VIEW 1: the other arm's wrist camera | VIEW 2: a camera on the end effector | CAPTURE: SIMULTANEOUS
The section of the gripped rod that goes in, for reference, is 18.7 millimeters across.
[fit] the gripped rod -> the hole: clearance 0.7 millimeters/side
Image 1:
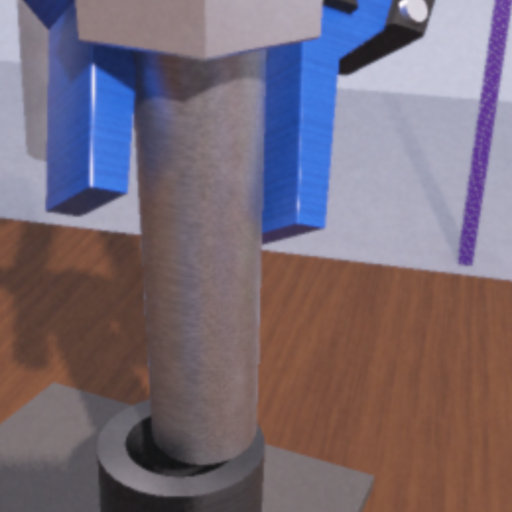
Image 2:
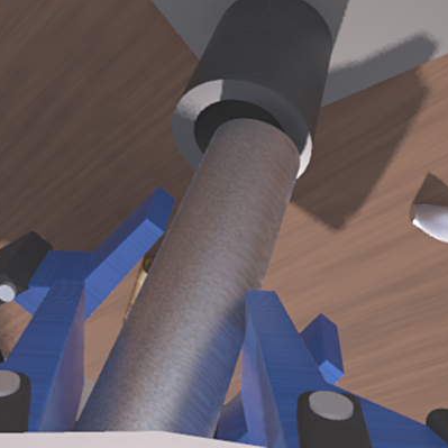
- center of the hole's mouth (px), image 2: [239, 138]
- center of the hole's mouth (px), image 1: [181, 441]
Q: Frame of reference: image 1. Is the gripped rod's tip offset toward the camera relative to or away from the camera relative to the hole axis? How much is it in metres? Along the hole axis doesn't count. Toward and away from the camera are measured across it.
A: away, 0.0007 m
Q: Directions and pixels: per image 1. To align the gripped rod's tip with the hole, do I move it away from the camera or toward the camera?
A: toward
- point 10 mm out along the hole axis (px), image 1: [181, 393]
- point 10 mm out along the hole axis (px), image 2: [228, 168]
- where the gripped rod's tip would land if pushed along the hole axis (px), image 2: [257, 145]
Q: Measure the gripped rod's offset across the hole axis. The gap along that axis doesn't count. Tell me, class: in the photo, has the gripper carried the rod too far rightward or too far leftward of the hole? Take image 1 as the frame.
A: It has carried it too far rightward.
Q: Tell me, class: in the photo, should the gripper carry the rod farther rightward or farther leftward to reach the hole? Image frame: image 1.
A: It should carry it farther leftward.
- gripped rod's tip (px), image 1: [204, 426]
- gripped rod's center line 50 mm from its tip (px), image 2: [168, 370]
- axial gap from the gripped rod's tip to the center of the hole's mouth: 0.0026 m
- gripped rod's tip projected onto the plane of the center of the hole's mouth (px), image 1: [204, 438]
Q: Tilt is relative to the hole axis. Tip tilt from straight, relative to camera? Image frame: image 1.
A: 7.0° away from the camera.
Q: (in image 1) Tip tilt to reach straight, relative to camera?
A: 7.0° toward the camera.
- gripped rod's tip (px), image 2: [255, 152]
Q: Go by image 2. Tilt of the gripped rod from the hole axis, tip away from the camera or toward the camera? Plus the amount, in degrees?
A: toward, 6.5°
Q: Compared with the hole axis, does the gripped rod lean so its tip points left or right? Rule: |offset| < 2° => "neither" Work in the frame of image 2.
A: right
